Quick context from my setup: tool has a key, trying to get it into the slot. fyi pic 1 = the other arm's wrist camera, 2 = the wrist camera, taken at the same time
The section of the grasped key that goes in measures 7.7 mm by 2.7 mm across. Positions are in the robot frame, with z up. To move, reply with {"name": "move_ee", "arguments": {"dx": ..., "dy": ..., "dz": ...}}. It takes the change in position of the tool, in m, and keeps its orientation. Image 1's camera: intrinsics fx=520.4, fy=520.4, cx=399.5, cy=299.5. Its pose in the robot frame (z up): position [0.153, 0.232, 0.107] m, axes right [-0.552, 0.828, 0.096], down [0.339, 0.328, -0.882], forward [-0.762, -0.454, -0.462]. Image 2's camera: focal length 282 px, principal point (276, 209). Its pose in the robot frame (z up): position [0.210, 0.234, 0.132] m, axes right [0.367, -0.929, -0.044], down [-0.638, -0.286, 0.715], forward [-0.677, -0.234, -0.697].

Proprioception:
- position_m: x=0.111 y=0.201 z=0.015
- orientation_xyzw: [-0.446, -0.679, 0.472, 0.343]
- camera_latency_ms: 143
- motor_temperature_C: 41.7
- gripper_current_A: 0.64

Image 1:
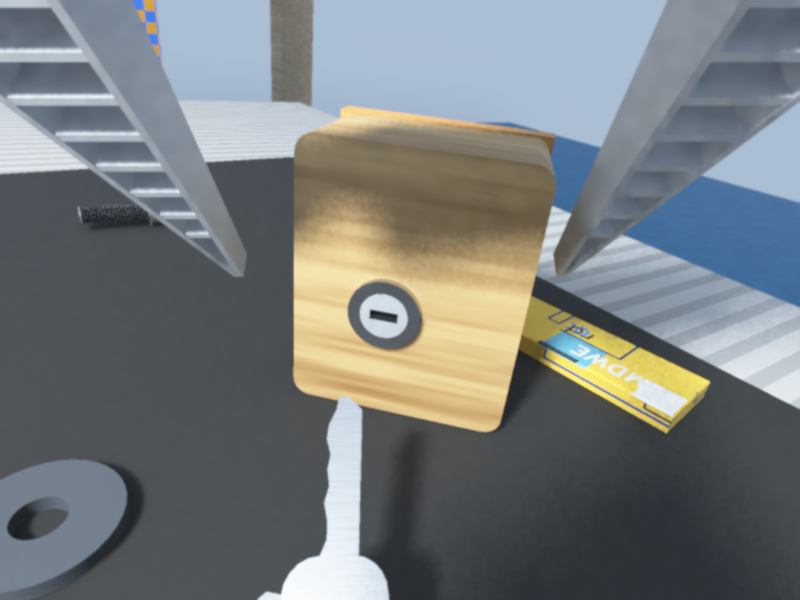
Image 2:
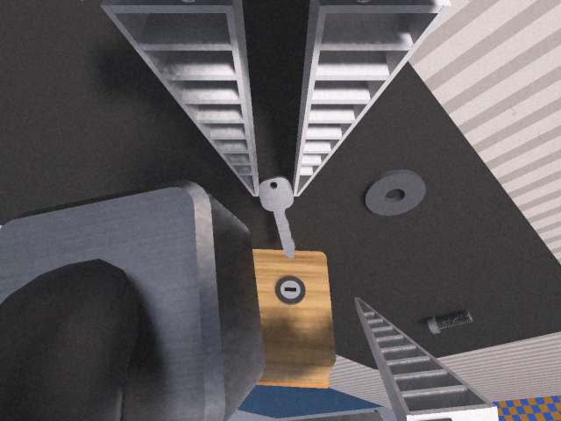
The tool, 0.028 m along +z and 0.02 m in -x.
{"name": "move_ee", "arguments": {"dx": -0.020, "dy": 0.000, "dz": 0.028}}
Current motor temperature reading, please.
41.7 C
